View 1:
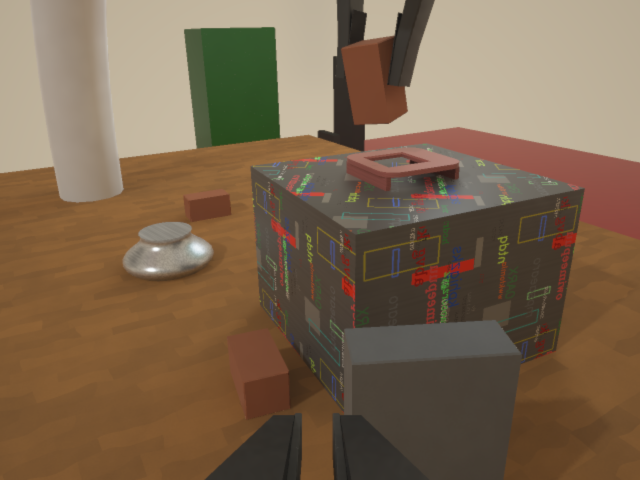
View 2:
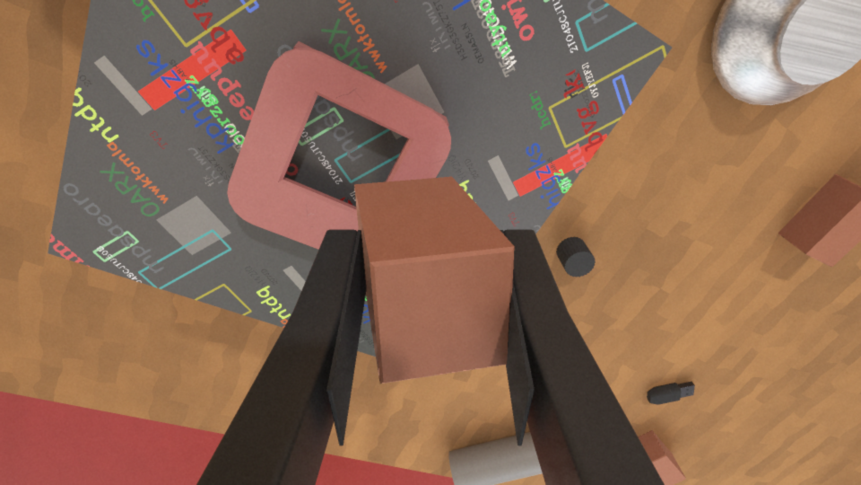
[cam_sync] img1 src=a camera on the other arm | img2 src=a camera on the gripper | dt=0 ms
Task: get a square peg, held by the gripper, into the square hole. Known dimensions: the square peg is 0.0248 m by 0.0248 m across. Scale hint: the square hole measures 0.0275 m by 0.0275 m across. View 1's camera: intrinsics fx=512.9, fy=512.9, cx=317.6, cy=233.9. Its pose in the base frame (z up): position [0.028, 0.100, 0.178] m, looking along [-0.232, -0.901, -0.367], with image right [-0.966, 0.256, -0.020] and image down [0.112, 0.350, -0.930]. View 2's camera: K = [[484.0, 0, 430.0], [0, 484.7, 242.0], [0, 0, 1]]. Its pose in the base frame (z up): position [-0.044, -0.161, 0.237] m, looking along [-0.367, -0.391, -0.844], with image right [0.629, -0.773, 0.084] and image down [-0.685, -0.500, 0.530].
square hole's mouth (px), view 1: [396, 159]
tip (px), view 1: [381, 118]
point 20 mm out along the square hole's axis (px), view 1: [397, 126]
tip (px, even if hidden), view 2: [405, 225]
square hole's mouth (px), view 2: [345, 160]
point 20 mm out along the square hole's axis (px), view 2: [340, 191]
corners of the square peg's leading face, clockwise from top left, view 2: [356, 185], [449, 178], [449, 260], [364, 270]
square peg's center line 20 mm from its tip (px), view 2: [419, 257]
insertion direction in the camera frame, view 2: [-0.08, -0.53, 0.84]
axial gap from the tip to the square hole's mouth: 22 mm
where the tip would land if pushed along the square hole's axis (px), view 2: [402, 189]
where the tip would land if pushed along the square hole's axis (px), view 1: [380, 153]

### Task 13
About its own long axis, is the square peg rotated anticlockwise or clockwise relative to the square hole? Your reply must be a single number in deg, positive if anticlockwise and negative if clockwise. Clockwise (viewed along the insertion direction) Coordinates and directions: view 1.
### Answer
29

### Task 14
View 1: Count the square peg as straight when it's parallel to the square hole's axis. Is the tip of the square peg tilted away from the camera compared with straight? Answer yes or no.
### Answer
yes

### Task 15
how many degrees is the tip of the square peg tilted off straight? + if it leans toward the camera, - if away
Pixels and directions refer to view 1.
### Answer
-5°

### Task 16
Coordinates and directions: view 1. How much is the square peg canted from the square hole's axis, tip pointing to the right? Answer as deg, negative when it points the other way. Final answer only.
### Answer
10

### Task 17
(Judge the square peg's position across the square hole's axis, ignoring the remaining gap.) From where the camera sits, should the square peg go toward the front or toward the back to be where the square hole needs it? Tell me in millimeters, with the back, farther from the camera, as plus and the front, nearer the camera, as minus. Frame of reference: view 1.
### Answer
-16 mm
